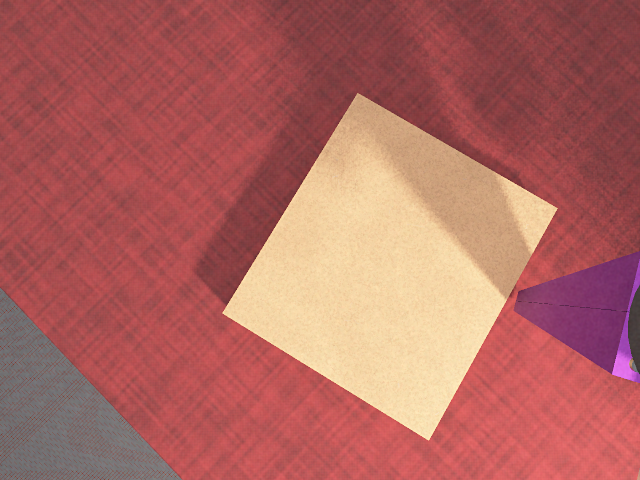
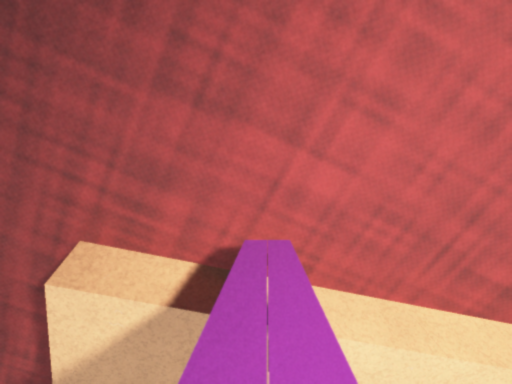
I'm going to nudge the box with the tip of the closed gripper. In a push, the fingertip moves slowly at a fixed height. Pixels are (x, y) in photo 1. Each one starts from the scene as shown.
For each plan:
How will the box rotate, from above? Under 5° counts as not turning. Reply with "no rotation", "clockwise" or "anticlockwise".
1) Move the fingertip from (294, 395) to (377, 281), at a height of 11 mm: no rotation
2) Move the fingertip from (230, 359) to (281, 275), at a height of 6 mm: clockwise
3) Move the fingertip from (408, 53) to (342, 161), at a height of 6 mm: anticlockwise
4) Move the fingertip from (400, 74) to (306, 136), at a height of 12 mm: anticlockwise
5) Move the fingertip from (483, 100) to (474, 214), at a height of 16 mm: clockwise
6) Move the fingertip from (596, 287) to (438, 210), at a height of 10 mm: anticlockwise
